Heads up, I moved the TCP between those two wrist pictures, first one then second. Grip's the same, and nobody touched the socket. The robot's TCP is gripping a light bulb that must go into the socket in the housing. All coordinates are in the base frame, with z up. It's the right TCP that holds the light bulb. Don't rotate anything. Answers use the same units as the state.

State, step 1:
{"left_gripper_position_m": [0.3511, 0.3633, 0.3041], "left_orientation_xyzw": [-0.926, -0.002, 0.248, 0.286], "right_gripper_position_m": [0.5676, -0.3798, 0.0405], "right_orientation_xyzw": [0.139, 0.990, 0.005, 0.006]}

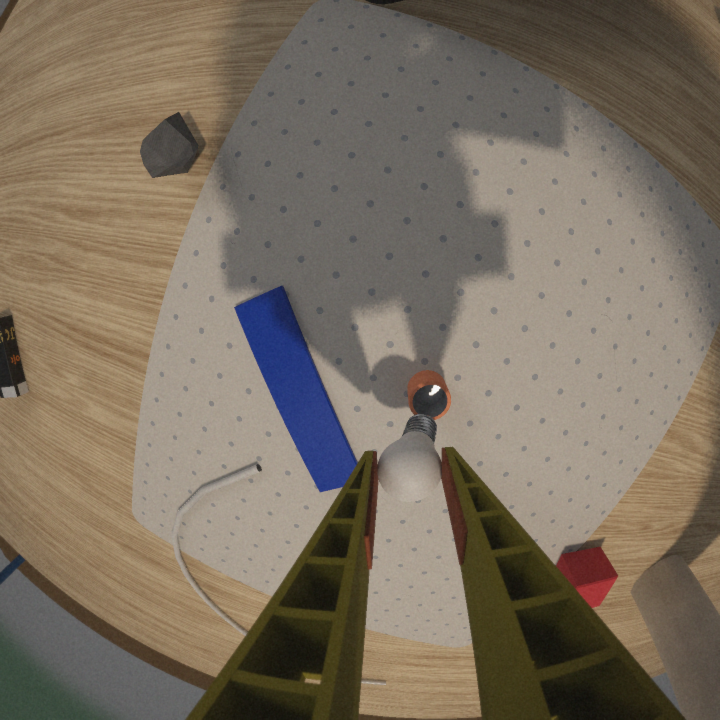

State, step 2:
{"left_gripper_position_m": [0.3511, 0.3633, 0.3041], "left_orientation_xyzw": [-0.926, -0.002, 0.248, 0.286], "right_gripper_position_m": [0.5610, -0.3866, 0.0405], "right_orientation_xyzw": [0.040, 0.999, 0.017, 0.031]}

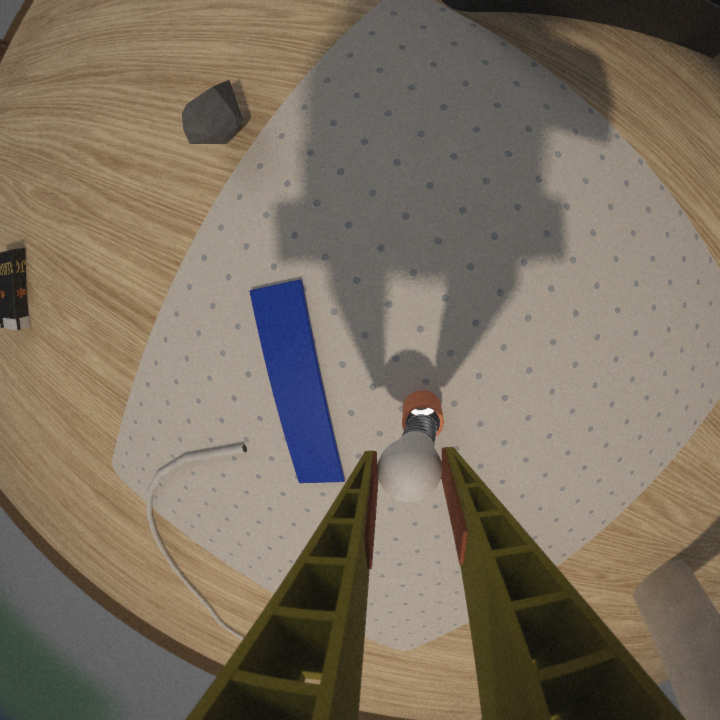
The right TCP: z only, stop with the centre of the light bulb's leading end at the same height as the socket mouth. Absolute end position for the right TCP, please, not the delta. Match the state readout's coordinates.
[0.5610, -0.3866, 0.0381]
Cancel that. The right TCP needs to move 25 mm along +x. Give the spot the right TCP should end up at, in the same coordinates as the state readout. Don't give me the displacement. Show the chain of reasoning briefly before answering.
Now at [0.5610, -0.3866, 0.0405]
Move by [0.0250, 0.0000, 0.0000]
x: 0.5610 + 0.0250 = 0.5860
y: -0.3866 + 0.0000 = -0.3866
z: 0.0405 + 0.0000 = 0.0405
So: [0.5860, -0.3866, 0.0405]
